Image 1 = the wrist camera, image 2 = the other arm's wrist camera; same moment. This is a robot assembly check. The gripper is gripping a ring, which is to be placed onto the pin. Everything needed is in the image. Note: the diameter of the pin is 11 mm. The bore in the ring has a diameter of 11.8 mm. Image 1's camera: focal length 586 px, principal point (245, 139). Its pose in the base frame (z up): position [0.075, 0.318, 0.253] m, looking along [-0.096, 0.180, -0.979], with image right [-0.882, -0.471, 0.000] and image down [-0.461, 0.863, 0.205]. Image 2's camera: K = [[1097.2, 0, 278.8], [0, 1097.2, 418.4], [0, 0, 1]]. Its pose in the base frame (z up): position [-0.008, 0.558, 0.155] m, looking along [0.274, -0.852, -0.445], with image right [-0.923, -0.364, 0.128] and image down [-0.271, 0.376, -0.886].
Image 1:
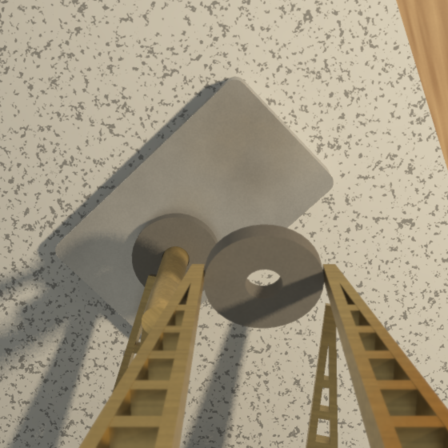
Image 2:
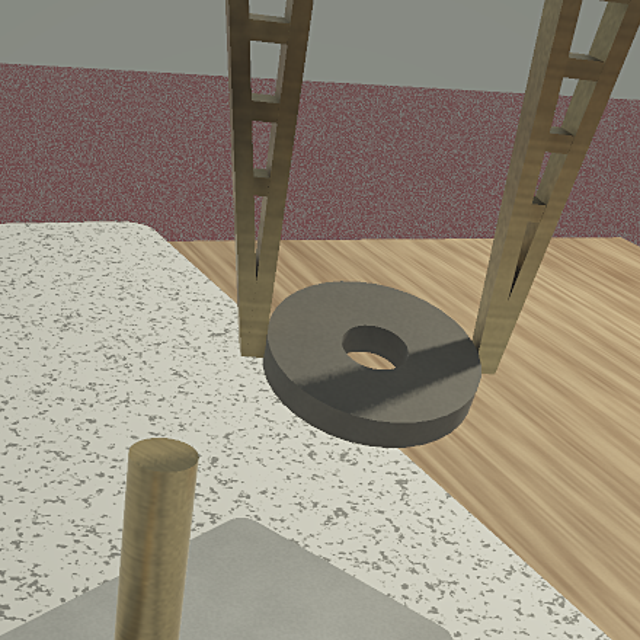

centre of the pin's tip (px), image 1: (157, 322)
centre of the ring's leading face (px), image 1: (263, 271)
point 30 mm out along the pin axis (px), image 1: (142, 374)
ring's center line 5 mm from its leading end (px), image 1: (263, 282)
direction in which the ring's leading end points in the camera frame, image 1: [-0.01, -0.47, 0.88]
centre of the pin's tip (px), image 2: (163, 454)
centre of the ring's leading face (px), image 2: (367, 373)
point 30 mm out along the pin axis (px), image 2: (180, 271)
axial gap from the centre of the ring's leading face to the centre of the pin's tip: 6.6 mm
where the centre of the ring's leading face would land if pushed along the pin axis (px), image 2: (361, 407)
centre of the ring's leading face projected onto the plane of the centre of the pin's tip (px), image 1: (262, 262)
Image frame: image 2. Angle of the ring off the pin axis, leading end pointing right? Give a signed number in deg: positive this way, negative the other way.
-4
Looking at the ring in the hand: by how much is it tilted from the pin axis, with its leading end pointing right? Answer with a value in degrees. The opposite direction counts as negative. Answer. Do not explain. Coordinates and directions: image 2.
-4
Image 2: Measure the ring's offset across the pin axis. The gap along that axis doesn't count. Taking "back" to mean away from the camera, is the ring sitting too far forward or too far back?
too far back
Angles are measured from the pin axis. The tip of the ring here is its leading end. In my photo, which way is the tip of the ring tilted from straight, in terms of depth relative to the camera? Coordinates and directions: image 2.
Away from the camera
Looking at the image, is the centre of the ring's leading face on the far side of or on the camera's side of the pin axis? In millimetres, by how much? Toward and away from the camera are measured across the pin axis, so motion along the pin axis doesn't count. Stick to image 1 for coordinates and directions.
camera's side, 25.9 mm
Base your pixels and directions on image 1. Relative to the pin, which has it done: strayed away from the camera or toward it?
toward
